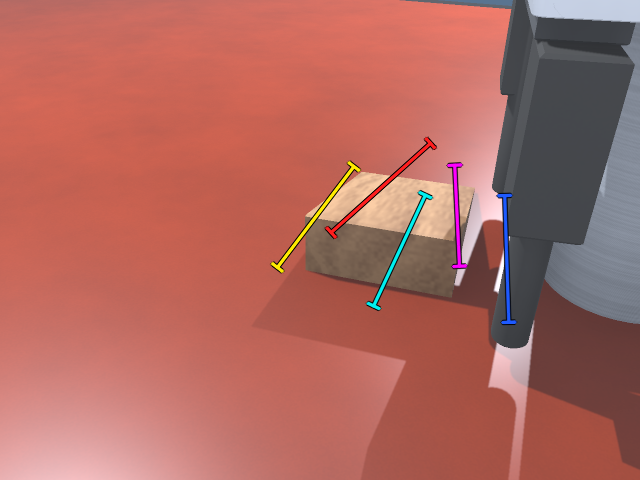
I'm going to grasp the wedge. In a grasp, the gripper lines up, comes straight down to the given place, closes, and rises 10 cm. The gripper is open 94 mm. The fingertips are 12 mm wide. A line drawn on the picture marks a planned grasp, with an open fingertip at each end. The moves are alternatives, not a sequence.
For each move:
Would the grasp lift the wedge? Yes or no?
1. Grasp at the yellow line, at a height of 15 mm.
No
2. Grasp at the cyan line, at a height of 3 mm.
No
